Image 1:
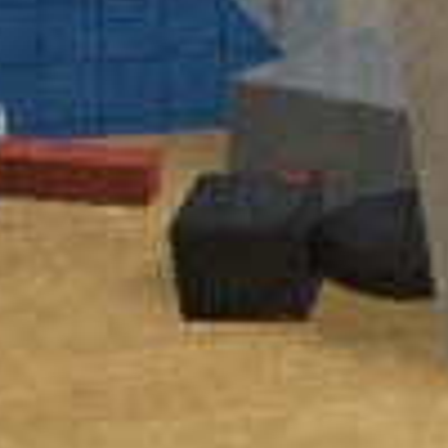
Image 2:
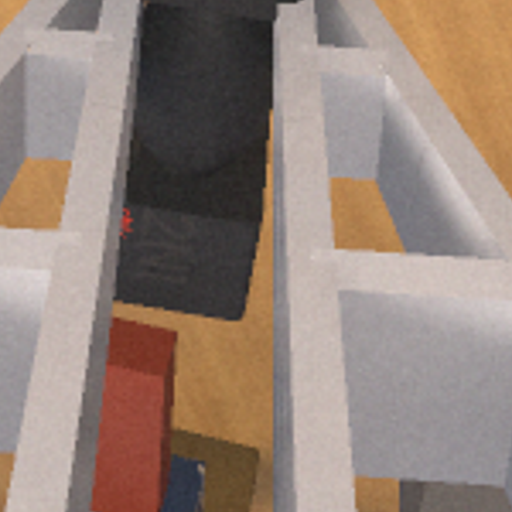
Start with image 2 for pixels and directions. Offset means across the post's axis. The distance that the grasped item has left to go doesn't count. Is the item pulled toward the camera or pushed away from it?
pushed
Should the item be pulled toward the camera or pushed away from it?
pulled
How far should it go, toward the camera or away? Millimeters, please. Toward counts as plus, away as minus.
+6.6 mm
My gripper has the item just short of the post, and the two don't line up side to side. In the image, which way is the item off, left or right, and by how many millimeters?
Right, 3.4 mm
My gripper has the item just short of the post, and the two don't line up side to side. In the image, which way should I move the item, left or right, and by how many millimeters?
Left, 3.4 mm
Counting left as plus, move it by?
3.4 mm
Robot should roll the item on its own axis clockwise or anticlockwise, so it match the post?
clockwise
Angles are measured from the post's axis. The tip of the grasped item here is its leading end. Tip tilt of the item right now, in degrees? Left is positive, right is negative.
+4°
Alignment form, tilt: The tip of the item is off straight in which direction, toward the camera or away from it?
The tip is off straight by 8° away from the camera.
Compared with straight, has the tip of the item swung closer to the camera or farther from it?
farther
